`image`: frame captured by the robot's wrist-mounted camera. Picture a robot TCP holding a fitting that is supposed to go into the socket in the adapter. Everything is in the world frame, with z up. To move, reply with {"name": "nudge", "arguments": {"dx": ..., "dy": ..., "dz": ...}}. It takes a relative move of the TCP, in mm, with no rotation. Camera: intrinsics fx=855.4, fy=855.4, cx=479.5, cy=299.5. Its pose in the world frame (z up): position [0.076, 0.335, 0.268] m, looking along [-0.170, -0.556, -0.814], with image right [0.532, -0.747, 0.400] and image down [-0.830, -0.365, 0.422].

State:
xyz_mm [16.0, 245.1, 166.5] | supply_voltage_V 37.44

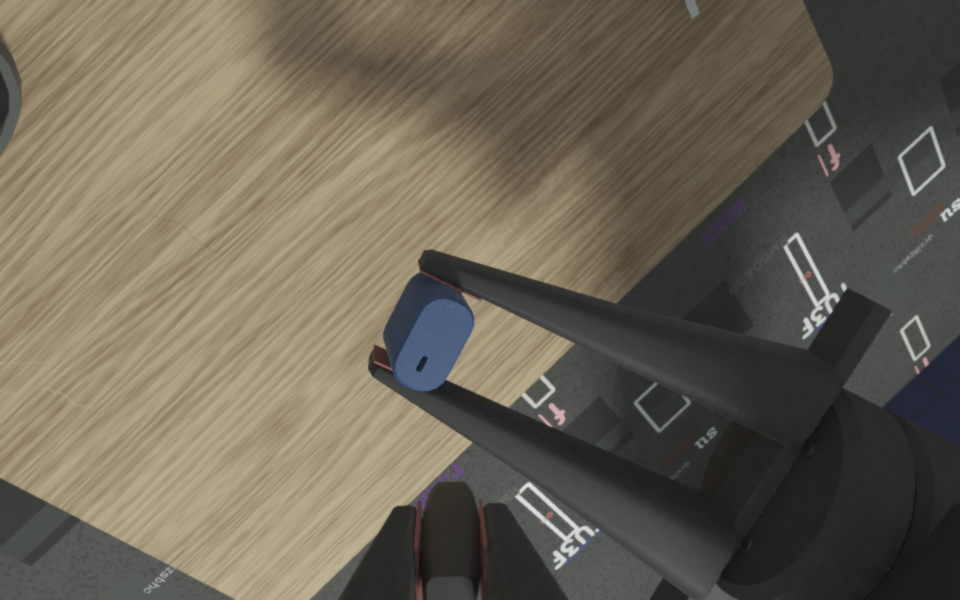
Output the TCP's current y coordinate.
245.1 mm
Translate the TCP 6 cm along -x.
{"name": "nudge", "arguments": {"dx": -60.0, "dy": 0.0, "dz": 0.0}}
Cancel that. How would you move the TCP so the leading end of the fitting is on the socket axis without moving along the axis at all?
{"name": "nudge", "arguments": {"dx": 0.1, "dy": -3.3, "dz": 0.8}}
